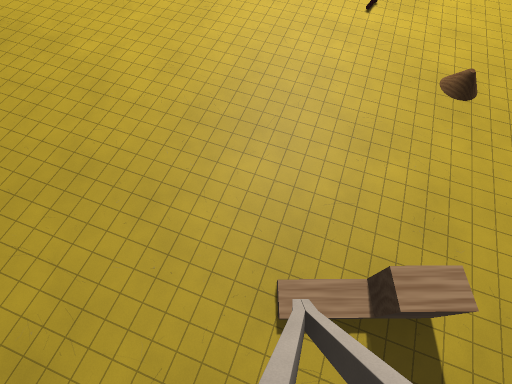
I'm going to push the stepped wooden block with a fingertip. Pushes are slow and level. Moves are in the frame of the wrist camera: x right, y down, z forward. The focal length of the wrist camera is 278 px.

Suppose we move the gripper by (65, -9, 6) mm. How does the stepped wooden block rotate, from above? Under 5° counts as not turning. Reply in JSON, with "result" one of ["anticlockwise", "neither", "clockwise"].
{"result": "neither"}
